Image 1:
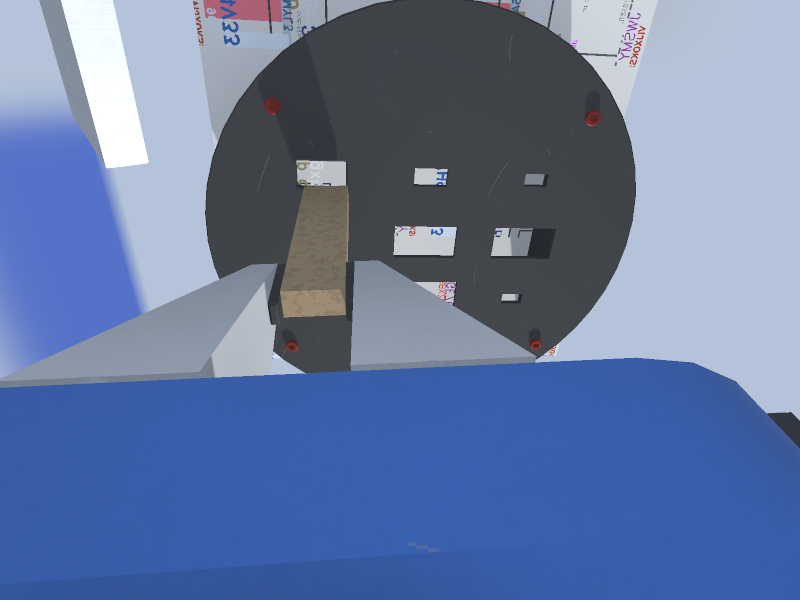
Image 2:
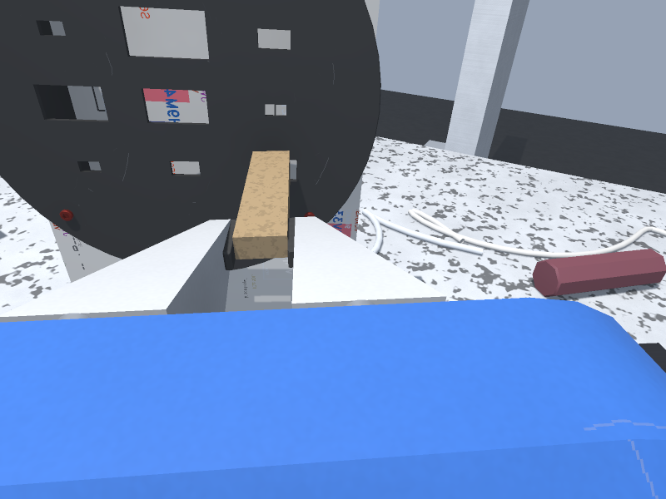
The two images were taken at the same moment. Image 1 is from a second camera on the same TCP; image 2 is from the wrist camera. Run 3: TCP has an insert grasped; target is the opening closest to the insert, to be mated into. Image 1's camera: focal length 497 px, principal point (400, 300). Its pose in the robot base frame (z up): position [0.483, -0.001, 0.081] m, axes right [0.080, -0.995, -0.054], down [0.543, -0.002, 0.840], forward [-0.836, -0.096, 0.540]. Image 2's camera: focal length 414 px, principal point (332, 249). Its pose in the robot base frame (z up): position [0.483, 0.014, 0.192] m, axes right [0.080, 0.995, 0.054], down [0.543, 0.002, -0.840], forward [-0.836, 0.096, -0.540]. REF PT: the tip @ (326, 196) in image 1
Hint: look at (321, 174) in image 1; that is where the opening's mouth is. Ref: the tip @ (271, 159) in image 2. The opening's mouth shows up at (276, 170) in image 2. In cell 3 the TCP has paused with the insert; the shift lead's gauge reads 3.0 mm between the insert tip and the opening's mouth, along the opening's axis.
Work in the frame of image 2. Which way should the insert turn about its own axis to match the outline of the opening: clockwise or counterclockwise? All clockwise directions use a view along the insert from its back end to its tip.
clockwise
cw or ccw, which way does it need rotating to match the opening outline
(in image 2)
cw
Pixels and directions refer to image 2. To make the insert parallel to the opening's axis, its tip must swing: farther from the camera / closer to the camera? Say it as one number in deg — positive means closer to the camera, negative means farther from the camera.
0
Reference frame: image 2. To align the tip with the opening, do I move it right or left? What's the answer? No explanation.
right
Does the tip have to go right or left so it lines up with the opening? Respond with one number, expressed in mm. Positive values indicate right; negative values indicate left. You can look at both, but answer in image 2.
2.2
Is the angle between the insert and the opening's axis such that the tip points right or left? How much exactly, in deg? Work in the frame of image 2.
0°
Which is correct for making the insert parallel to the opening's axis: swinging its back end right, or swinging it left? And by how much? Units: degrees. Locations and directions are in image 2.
0°
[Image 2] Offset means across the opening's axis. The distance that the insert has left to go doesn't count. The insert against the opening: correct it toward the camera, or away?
away
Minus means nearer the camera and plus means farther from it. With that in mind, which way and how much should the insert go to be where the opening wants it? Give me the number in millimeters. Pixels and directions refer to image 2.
+5.3 mm
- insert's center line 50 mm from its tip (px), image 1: (316, 279)
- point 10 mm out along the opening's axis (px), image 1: (319, 186)
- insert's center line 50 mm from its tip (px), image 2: (263, 228)
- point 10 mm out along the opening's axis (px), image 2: (275, 181)
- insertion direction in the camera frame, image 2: [-0.08, -0.54, 0.84]
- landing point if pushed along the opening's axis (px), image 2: (272, 156)
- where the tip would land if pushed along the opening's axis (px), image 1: (327, 192)
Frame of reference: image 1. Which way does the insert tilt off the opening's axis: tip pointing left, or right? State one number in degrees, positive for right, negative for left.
0
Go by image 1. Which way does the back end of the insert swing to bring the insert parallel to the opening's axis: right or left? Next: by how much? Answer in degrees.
0°
